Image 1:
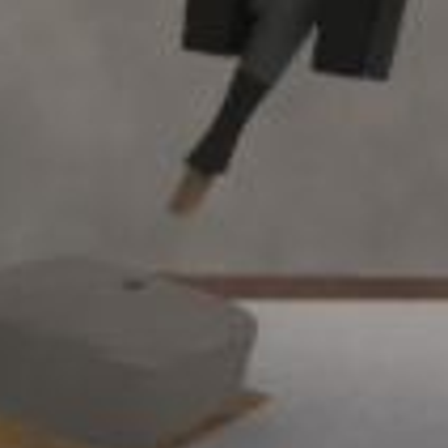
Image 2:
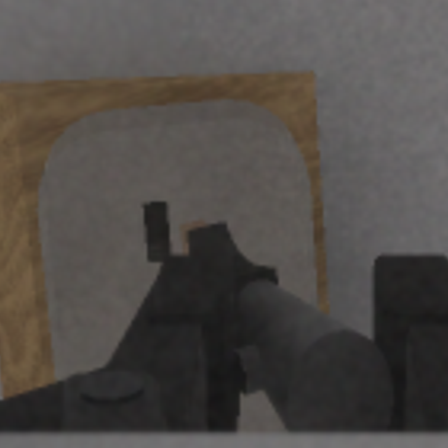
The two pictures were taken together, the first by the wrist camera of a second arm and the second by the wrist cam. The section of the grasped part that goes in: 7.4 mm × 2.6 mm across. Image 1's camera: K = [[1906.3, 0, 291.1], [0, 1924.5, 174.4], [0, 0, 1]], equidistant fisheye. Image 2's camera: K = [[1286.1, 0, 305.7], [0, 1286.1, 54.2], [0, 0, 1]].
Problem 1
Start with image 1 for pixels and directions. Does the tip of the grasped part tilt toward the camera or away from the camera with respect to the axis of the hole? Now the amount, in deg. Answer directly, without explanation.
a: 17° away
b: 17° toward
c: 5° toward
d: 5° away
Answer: d
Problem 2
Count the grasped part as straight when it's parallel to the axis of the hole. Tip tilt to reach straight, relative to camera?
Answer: 5° toward the camera.
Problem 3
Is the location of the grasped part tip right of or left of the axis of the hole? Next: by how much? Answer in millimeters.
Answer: Right, 4 mm
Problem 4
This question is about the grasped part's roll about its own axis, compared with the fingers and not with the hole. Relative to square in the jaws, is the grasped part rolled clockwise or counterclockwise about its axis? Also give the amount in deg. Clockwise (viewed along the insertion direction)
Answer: Counterclockwise, 7°
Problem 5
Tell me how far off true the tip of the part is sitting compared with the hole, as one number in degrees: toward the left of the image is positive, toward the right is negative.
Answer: 14°
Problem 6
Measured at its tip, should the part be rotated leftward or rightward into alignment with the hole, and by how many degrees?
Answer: Rightward, 14°
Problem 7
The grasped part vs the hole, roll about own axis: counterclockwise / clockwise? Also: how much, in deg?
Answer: Counterclockwise, 3°
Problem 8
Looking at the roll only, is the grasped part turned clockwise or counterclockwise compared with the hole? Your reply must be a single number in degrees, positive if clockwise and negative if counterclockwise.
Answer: -3
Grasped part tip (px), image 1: (180, 211)
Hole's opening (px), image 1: (131, 284)
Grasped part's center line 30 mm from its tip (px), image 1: (279, 35)
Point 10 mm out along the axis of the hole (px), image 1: (148, 220)
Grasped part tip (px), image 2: (191, 248)
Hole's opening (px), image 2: (157, 232)
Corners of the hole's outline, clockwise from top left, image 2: (142, 203), (166, 200), (172, 260), (148, 263)
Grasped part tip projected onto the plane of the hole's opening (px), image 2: (187, 215)
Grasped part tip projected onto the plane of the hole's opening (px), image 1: (158, 291)
